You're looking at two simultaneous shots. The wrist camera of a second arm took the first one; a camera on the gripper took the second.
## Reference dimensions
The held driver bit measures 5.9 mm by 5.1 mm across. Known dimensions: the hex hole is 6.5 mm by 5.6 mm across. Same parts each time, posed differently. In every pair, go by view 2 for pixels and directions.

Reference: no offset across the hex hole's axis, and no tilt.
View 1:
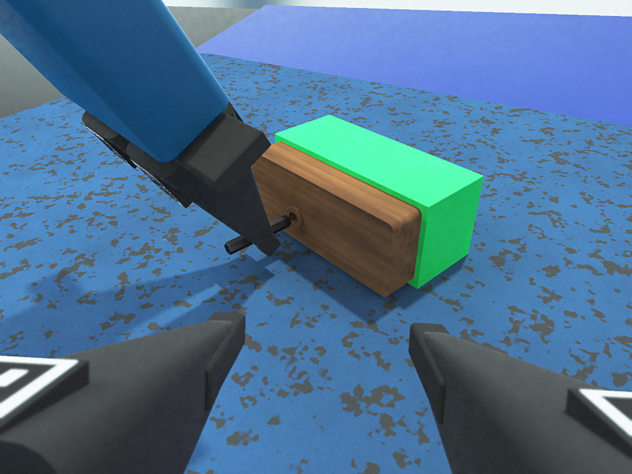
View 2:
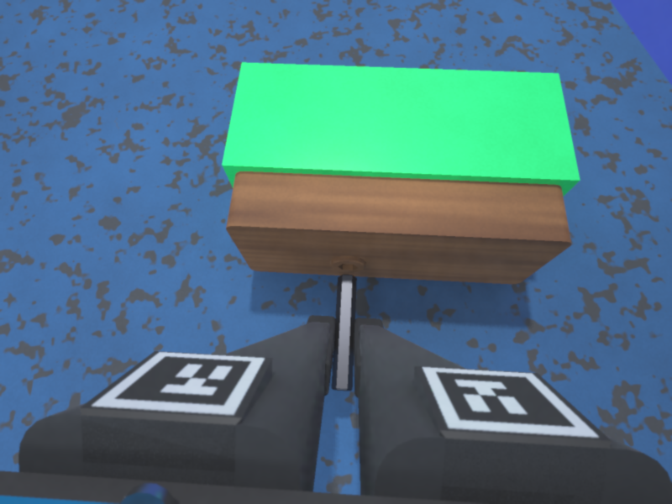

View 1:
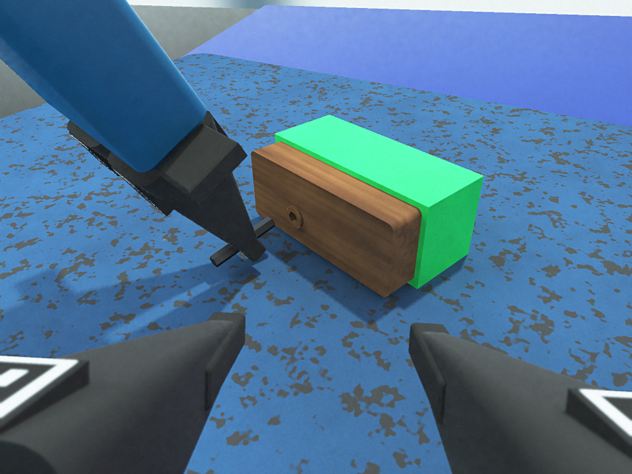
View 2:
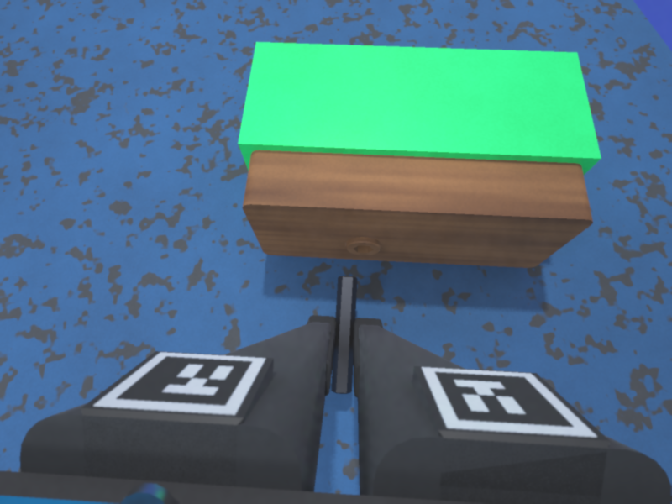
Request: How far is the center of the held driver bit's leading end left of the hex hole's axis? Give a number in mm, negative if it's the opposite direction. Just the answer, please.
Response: 4.4
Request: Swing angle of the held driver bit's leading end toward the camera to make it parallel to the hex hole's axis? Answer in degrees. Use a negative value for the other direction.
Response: -12
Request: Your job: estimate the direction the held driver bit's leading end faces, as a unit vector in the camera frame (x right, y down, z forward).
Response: [0.06, -0.98, 0.17]

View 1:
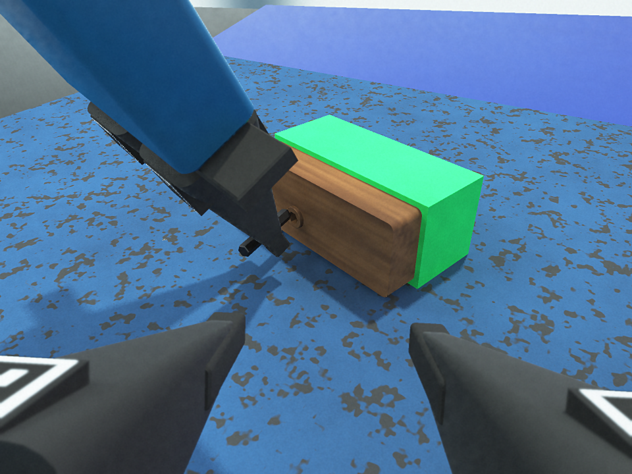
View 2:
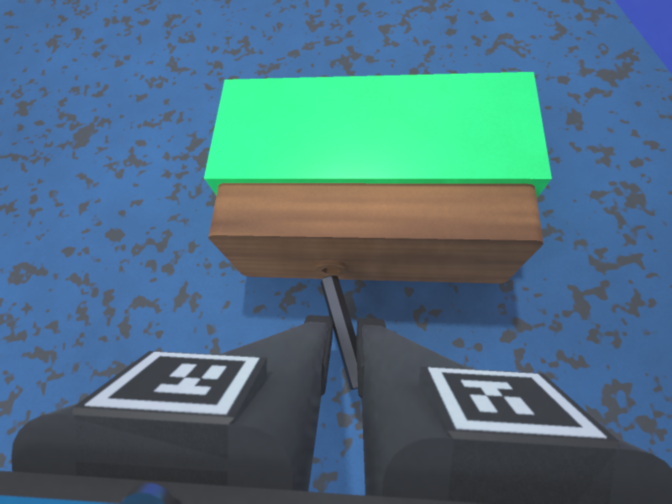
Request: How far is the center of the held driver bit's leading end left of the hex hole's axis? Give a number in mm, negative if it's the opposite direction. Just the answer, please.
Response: 0.5
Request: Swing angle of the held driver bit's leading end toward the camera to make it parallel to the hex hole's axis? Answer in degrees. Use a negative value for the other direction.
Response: 2
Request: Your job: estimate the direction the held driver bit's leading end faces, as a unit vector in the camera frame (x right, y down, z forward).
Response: [-0.27, -0.88, 0.39]

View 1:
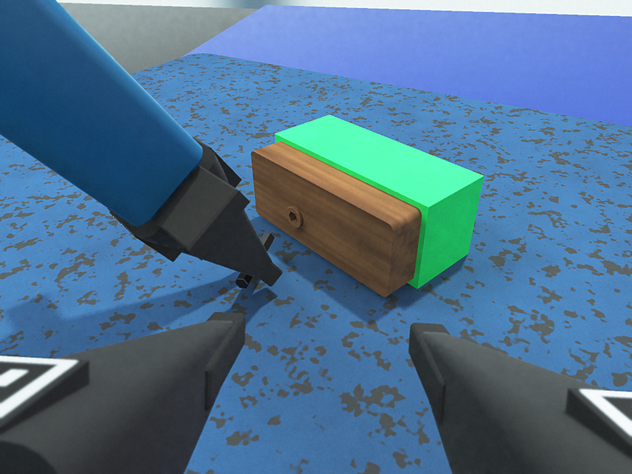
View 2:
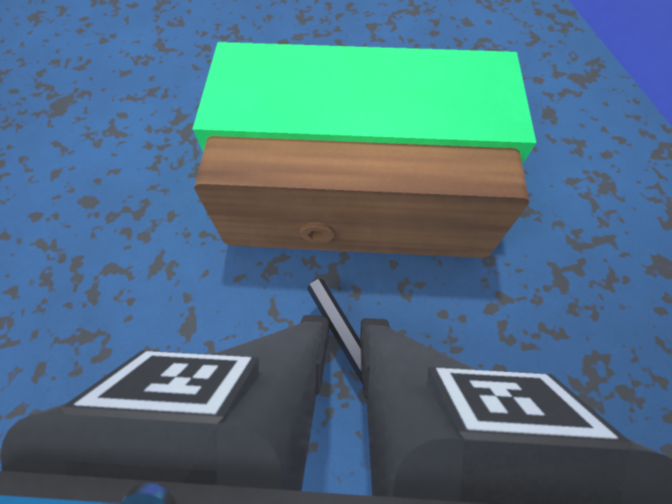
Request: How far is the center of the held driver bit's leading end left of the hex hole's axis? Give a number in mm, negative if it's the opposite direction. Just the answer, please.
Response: -0.5
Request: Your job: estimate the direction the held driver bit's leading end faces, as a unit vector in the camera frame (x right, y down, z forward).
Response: [-0.50, -0.78, 0.37]

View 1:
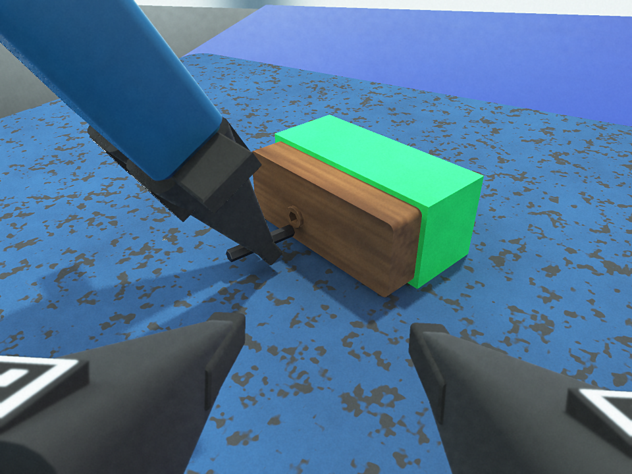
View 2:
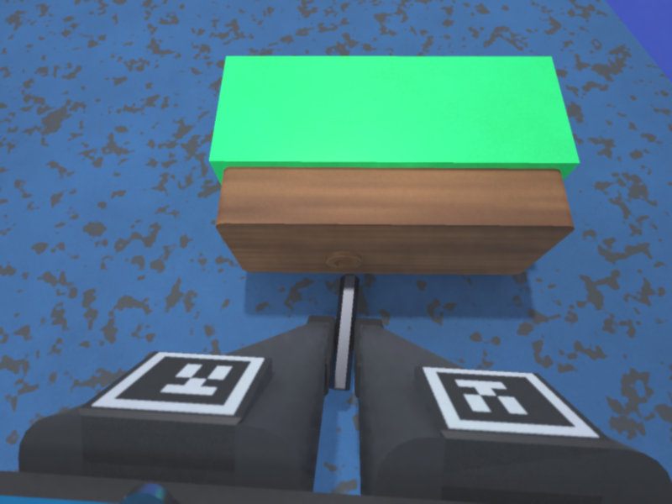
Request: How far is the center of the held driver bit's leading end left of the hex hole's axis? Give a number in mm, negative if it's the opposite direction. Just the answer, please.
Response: -1.8
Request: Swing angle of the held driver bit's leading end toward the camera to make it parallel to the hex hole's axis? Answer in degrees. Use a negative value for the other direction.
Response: 0
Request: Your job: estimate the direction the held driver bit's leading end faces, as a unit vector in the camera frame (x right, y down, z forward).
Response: [0.10, -0.92, 0.38]

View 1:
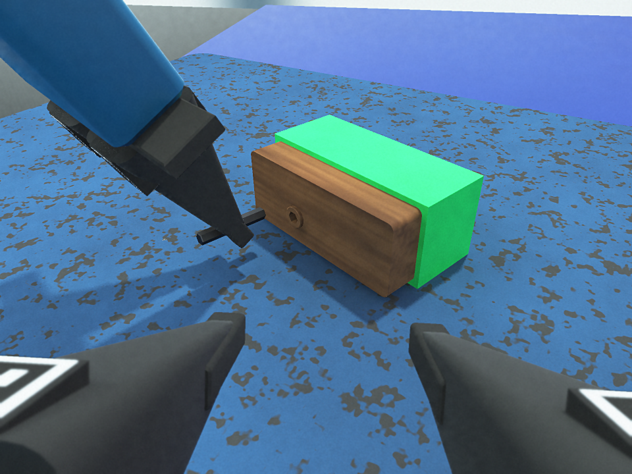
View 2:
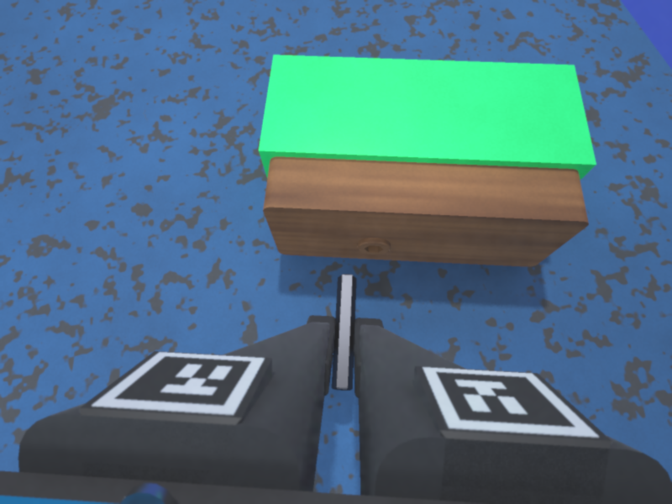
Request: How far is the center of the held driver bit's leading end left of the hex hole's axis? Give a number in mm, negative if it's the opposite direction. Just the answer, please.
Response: 8.1
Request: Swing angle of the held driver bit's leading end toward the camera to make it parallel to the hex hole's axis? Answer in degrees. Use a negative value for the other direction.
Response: 2
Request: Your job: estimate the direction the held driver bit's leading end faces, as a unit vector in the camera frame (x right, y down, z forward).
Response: [0.06, -0.91, 0.40]
